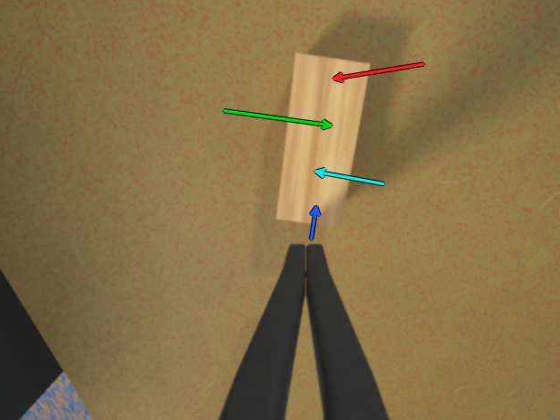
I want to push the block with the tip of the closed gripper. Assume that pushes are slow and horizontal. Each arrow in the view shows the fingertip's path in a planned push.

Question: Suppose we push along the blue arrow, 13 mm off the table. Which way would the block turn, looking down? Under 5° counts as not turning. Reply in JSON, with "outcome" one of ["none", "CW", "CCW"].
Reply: {"outcome": "none"}
